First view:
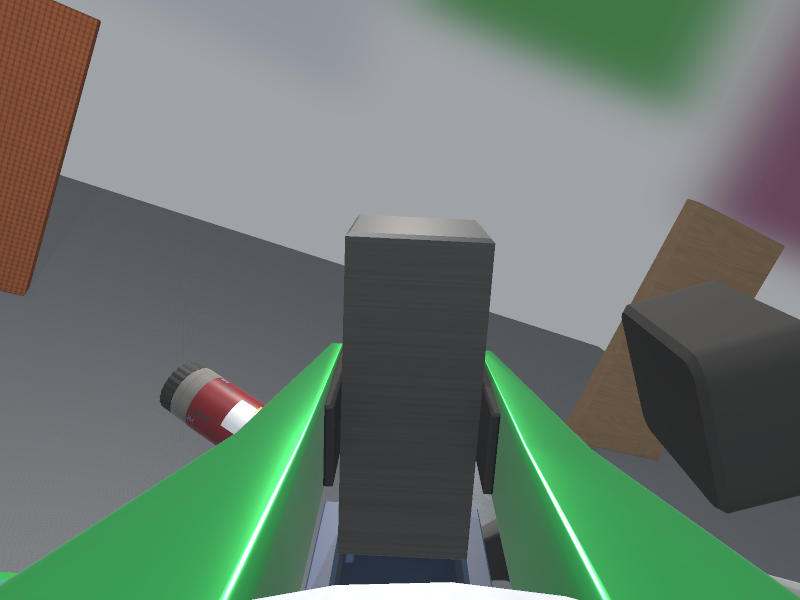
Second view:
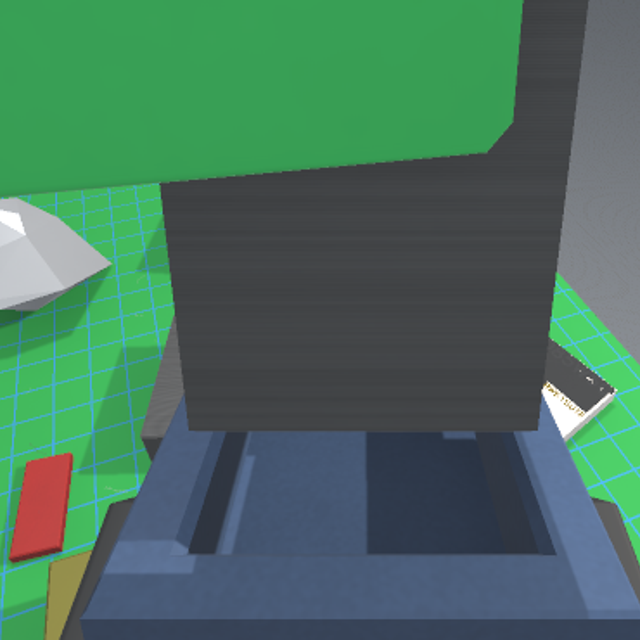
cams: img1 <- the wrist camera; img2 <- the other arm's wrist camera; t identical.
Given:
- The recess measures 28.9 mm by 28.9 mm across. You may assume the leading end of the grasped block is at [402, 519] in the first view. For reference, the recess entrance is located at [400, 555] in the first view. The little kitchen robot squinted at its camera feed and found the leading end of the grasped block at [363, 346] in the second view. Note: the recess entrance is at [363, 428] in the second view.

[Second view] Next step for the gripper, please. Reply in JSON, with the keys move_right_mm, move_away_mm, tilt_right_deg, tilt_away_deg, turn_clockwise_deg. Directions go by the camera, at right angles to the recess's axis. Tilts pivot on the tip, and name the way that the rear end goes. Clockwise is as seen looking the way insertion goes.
{"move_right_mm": 0.0, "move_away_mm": 0.0, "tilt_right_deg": 0, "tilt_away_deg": 0, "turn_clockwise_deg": 0}
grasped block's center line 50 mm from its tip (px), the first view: [414, 310]
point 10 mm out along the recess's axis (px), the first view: [402, 518]
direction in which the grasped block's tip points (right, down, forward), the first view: [-0.05, 0.96, 0.26]
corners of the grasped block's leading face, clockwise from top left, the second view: [255, 289], [471, 289], [524, 431], [201, 431]
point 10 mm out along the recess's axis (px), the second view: [363, 344]
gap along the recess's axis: 10 mm
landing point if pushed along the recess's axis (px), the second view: [363, 428]
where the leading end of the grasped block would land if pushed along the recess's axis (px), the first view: [400, 555]
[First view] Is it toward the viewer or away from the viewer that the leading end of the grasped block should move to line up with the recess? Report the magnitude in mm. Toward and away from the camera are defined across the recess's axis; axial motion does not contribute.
0 mm
